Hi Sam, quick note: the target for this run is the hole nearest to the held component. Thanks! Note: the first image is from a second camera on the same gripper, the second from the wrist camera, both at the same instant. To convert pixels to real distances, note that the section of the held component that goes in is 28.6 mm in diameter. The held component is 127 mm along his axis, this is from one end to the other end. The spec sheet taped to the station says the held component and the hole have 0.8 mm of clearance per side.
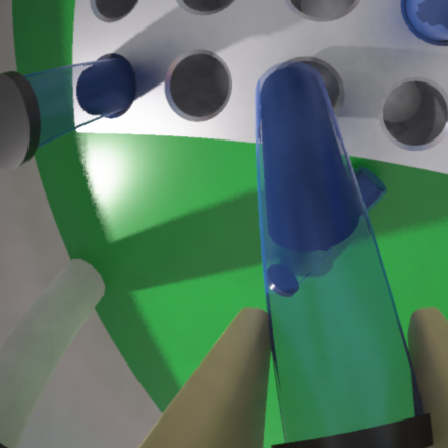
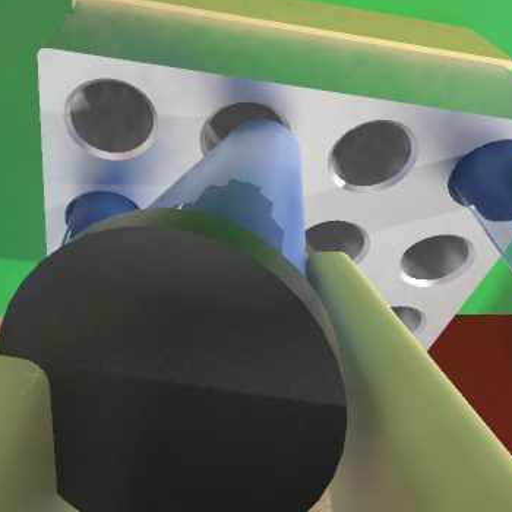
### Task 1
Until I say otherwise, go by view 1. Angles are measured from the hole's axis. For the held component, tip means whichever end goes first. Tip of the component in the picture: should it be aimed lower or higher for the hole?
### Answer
lower

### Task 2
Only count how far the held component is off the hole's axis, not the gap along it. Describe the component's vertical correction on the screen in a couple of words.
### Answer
Move it down

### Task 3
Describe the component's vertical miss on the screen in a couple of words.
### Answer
Too far up

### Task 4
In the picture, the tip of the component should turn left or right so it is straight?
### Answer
right

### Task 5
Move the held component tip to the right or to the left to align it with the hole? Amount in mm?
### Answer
5 mm right

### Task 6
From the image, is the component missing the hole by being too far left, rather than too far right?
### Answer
Yes
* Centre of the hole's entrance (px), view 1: (304, 94)
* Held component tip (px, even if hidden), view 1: (289, 91)
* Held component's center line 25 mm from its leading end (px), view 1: (295, 125)
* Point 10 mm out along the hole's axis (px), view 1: (302, 97)
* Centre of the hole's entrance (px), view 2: (245, 140)
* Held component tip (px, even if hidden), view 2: (261, 158)
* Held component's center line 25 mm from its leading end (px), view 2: (255, 172)
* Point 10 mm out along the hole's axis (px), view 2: (247, 155)
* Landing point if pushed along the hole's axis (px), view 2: (259, 146)
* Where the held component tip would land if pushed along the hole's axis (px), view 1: (292, 89)
